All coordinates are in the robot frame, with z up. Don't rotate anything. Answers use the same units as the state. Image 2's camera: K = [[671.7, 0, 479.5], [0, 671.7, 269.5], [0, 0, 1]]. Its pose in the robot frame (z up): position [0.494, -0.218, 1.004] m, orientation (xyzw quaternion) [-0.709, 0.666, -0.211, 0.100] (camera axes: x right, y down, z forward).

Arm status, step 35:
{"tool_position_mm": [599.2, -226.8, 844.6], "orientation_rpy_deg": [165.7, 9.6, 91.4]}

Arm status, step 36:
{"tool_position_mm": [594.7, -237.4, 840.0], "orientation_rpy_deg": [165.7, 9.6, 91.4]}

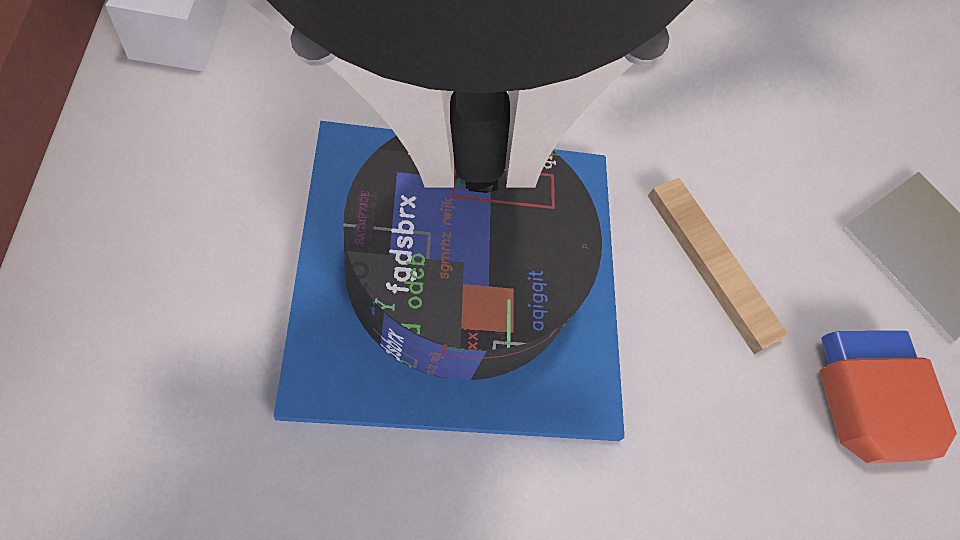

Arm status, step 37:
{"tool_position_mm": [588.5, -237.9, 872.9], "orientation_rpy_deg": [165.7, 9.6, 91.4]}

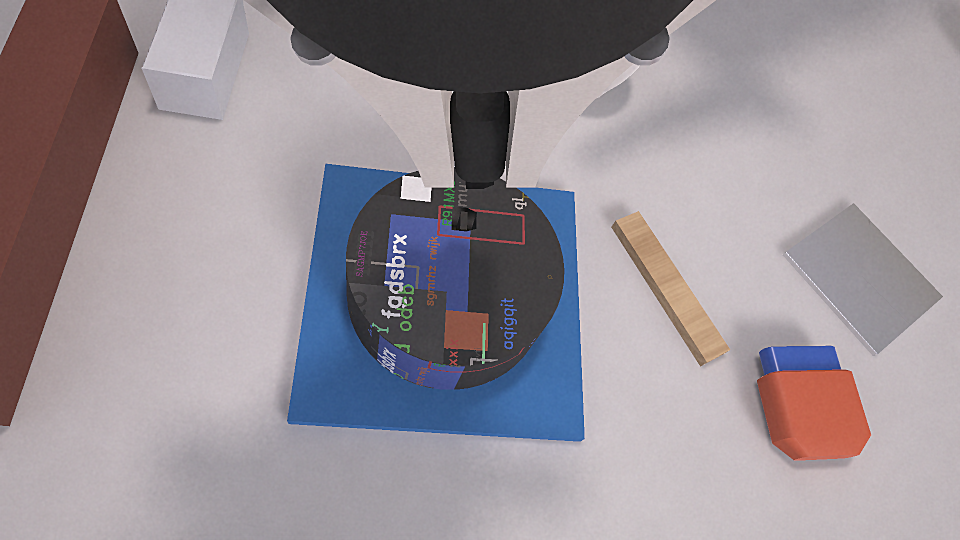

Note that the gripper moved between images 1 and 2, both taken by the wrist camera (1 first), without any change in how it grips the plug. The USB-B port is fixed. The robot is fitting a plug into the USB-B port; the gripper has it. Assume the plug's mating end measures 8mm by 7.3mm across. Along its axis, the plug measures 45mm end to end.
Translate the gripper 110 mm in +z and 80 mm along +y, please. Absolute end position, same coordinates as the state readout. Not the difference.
[588.5, -157.9, 982.9]
